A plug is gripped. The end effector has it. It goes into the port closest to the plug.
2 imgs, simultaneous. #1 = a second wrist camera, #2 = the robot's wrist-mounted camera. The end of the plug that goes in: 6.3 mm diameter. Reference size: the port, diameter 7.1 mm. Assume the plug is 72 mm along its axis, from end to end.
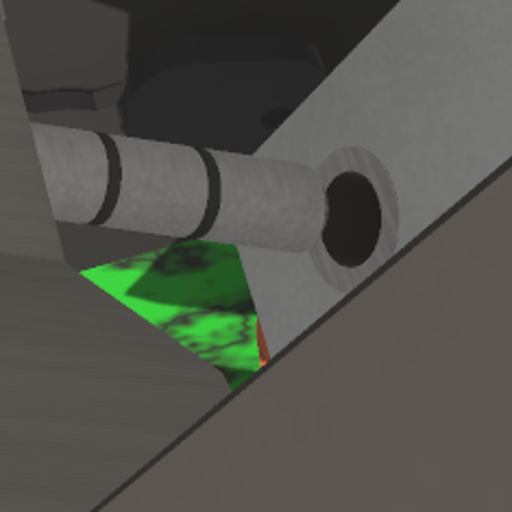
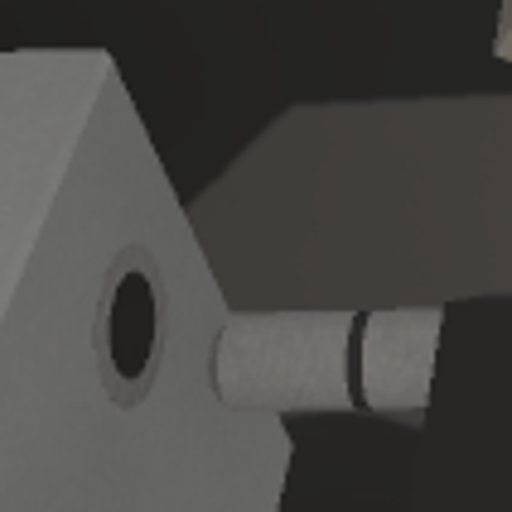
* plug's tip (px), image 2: (221, 362)
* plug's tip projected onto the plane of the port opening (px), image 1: (374, 218)
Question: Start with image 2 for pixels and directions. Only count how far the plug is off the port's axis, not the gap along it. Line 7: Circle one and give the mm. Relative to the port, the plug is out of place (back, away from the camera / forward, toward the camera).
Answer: Back, away from the camera, 1 mm
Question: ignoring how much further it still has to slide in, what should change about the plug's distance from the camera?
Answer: make it closer
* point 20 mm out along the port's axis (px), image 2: (442, 319)
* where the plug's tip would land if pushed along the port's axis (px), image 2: (138, 363)
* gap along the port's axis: 5 mm
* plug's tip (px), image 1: (308, 209)
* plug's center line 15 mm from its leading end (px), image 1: (118, 181)
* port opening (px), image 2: (132, 324)
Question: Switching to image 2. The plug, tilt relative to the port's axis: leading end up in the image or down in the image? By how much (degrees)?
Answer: 0°
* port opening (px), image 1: (349, 219)
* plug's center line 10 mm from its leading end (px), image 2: (375, 359)
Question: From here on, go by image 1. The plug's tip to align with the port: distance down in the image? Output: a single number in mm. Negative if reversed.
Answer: 0
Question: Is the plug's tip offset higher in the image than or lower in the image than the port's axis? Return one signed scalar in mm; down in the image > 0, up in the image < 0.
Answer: 0
